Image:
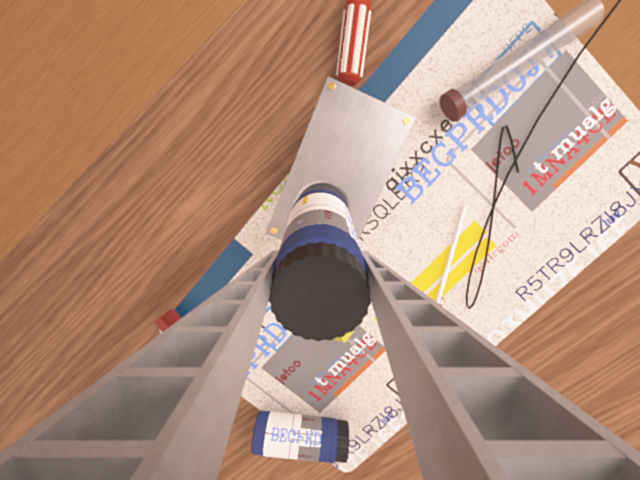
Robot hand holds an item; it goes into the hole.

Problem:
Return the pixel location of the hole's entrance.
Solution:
[321, 209]
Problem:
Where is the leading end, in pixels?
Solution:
[320, 216]
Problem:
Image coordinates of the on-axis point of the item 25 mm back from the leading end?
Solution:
[320, 229]
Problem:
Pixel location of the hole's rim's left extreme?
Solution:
[295, 209]
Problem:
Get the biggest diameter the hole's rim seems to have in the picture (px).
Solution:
52
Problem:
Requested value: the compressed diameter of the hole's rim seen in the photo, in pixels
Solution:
52
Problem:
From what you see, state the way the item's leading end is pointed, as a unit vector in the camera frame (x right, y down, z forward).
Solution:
[0.00, -0.39, 0.92]
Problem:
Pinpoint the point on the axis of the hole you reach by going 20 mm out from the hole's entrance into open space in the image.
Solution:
[321, 212]
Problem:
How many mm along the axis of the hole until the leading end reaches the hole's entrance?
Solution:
Can't tell exactly when looking along the axis: probably 20 to 44 mm. A look from the side would settle it.
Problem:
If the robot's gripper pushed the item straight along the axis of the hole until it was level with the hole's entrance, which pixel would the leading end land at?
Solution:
[320, 211]
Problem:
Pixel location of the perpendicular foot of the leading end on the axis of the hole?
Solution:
[321, 214]
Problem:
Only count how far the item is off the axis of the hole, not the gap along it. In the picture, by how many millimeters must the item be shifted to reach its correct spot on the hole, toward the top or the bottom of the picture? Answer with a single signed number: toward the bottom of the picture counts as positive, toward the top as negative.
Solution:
-1.5 mm
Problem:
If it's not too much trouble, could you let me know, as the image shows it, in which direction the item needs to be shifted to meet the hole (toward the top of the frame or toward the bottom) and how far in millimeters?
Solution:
Toward the top of the frame, 1.5 mm
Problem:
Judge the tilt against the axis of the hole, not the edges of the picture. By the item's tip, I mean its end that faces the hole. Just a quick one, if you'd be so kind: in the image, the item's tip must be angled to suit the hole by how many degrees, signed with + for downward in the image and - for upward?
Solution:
+11.1°
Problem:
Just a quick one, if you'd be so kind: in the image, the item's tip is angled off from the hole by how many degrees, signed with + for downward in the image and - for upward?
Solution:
-11.1°
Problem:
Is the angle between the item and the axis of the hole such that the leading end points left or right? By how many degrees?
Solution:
0.9 degrees left
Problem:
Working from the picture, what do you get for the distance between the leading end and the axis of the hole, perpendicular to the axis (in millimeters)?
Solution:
1.7
